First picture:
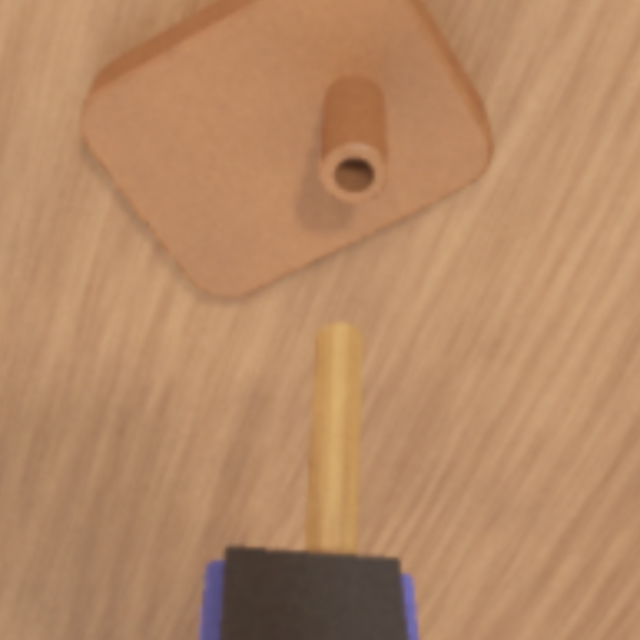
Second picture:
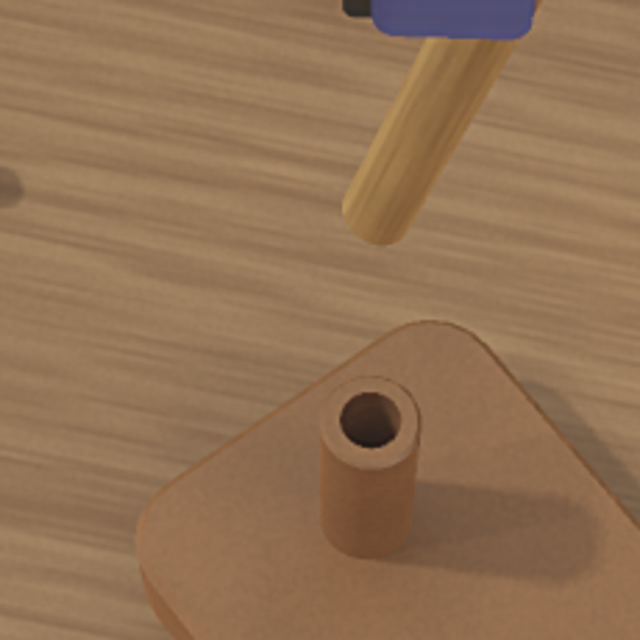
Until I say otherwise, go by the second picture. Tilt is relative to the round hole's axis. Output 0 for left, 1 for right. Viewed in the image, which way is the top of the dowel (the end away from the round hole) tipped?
1
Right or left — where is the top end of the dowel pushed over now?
It is pushed over to the right.
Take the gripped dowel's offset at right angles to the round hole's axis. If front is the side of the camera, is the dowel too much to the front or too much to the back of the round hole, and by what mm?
Too much to the front, 1.8 mm.
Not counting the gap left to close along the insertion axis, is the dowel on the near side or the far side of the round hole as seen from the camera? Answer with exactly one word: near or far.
near
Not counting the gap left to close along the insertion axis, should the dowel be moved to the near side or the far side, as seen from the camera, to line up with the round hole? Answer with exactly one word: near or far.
far
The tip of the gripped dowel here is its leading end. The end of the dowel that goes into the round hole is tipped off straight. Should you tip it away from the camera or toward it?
away
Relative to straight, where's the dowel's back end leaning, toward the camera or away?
It's leaning away from the camera.
